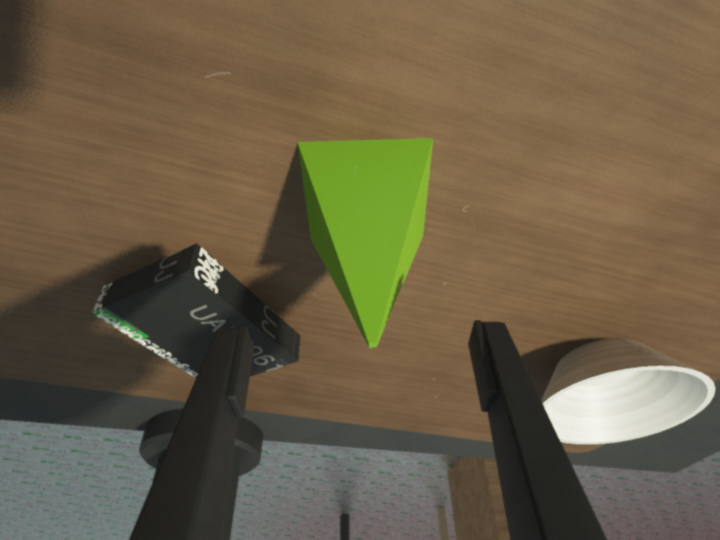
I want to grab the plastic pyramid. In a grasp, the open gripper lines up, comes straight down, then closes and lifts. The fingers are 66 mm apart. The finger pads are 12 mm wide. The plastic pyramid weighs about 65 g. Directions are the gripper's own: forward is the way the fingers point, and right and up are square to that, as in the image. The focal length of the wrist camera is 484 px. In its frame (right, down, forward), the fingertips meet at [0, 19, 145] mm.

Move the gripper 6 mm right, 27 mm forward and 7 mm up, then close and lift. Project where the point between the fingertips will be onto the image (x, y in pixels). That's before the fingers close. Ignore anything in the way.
[376, 253]

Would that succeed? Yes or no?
No
